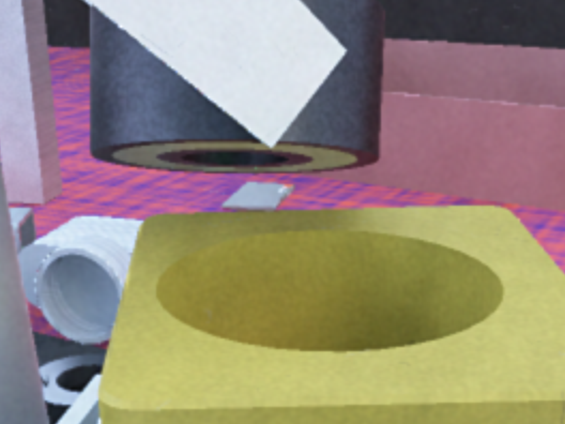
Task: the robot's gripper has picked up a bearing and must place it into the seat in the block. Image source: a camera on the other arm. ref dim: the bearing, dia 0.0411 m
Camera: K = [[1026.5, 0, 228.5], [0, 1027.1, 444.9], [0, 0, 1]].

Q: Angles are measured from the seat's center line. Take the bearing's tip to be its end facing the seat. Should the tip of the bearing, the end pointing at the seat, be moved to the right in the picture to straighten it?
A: Yes
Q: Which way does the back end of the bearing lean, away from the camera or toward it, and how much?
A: Away from the camera, 20 degrees.
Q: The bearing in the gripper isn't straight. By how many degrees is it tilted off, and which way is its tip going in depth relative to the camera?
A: 20°, tip toward the camera
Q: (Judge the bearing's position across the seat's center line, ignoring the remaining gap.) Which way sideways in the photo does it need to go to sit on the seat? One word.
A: right
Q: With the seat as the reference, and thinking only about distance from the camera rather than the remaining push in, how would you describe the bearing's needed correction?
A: Closer to the camera
